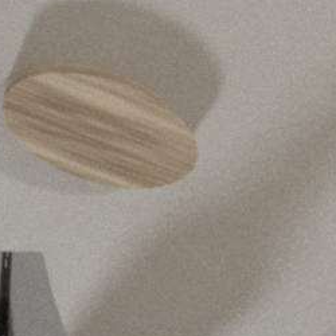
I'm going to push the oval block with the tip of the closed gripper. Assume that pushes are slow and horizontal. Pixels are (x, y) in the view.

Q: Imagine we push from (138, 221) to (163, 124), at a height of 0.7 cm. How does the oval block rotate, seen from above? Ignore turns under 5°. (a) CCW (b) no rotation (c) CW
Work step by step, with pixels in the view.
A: In the view, it goes mostly up.
The center of mass is at (99, 126).
The push's line passes right of the center of mass.
Pushing up, right of the center of mass, turns it counterclockwise.
Answer: a
